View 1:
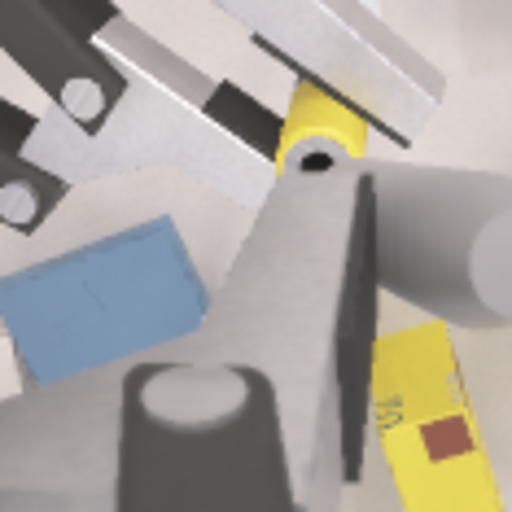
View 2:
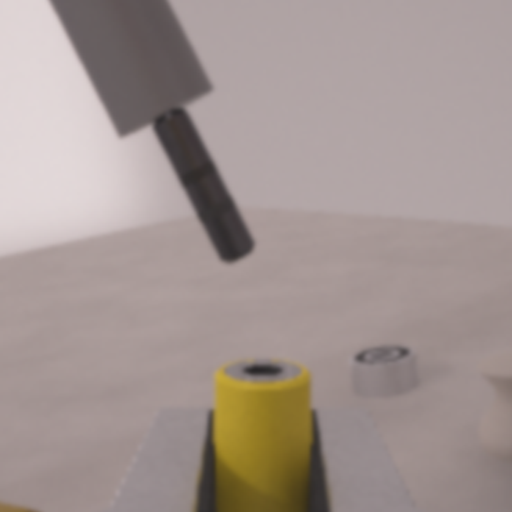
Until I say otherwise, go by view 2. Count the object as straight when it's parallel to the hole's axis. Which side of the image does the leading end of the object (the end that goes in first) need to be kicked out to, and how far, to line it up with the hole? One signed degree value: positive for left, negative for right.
27°
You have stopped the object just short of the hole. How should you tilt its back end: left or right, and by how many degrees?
Right, 27°
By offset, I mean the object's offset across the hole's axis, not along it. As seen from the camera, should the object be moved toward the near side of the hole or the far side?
near
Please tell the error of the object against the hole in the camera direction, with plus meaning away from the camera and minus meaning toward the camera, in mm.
+1 mm
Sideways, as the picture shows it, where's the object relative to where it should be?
Too far left
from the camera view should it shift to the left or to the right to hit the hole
to the right
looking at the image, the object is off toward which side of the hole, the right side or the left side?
the left side
